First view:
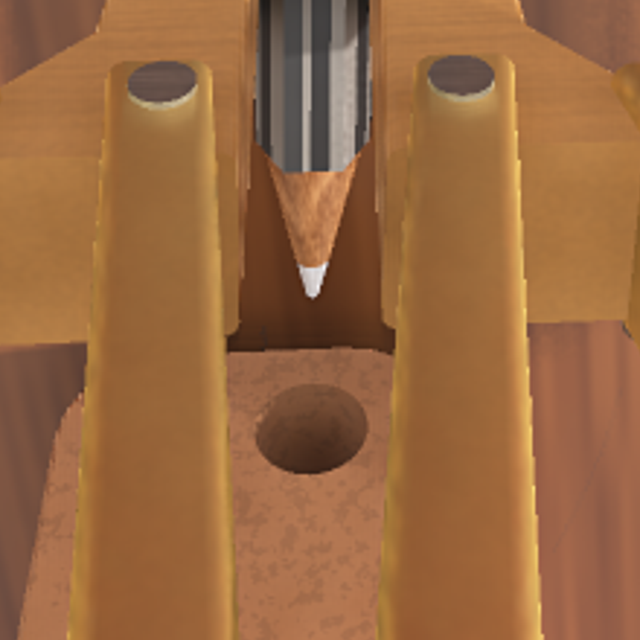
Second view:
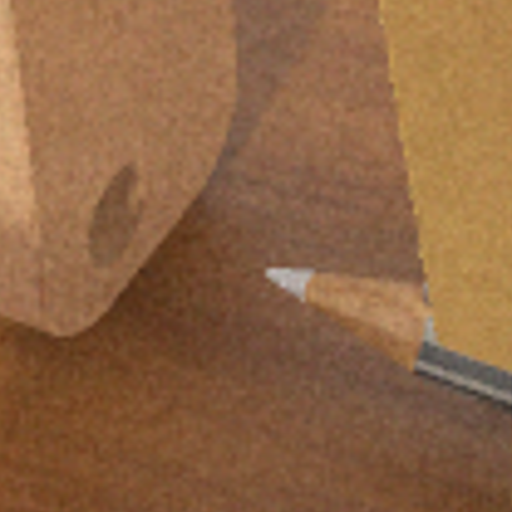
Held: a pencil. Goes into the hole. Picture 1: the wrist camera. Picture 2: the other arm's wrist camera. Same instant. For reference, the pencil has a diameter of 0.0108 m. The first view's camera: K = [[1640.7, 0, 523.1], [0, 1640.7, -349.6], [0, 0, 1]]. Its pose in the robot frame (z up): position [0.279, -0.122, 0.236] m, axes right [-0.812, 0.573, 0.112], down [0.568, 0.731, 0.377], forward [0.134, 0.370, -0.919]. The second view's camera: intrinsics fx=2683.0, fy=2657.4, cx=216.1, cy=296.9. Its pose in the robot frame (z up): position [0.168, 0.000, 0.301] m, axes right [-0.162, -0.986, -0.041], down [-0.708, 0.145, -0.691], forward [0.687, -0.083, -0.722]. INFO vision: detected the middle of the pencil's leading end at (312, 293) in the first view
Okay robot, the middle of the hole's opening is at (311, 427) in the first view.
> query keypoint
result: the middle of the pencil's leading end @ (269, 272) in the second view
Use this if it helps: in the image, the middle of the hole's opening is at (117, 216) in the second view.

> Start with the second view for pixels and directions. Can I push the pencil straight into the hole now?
Yes. It's lined up and straight, so guide it straight in.
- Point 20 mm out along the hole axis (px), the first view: (312, 274)
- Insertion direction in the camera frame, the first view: [-0.06, 0.93, 0.37]
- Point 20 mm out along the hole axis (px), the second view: (290, 279)
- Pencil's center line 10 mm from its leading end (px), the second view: (358, 304)
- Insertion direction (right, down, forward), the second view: [-0.87, -0.33, 0.36]
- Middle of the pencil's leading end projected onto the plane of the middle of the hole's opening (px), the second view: (117, 217)
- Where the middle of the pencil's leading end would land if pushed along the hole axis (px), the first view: (311, 427)

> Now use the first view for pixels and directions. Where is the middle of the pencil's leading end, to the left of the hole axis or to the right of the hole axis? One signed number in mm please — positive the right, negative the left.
0.0
